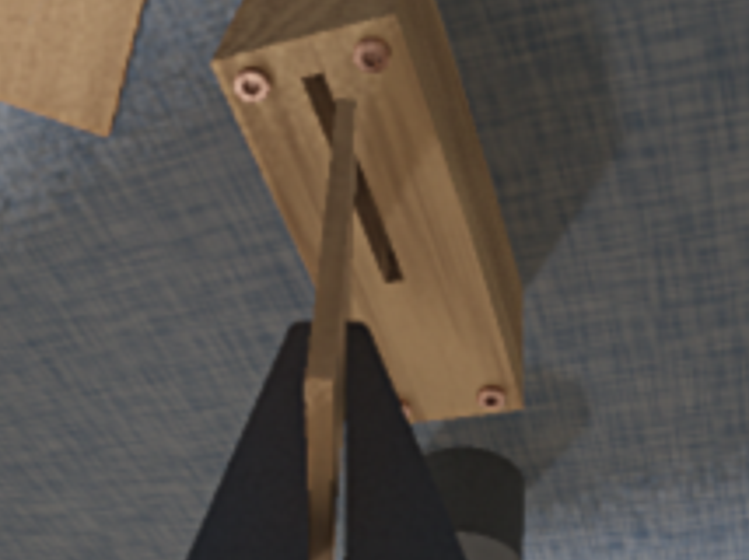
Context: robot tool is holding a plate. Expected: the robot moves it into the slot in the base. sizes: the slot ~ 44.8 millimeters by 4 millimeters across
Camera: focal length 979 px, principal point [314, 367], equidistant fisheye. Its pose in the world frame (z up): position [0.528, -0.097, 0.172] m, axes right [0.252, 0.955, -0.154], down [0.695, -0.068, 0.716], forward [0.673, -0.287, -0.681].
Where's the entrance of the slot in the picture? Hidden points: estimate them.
[356, 185]

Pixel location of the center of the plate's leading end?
[344, 215]

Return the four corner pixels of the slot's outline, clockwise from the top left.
[300, 78], [323, 72], [405, 280], [385, 284]

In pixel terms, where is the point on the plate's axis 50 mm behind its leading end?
[325, 447]

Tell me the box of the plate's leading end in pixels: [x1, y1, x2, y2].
[334, 97, 356, 316]

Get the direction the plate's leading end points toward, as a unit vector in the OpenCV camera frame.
[0.07, -0.70, 0.71]

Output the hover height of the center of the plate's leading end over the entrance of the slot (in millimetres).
9.3 mm

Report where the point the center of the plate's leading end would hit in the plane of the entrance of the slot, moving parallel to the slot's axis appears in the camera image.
[351, 183]

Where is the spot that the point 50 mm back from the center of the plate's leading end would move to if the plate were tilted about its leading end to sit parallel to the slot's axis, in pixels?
[292, 453]

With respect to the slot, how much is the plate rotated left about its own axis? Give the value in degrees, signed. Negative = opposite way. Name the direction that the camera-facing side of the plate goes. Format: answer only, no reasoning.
-20

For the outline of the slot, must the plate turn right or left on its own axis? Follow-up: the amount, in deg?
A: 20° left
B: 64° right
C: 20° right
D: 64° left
A

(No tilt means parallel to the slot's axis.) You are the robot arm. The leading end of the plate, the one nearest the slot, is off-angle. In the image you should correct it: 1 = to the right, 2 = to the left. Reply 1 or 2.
1

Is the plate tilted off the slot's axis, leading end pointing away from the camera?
Yes

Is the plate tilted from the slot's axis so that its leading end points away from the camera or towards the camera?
Away

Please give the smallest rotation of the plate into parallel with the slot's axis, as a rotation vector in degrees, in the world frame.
[5, 1, 0]

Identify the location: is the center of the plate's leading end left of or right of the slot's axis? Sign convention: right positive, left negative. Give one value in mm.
-0.9

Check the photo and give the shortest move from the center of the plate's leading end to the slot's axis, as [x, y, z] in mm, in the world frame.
[0.6, 0.7, 0.0]
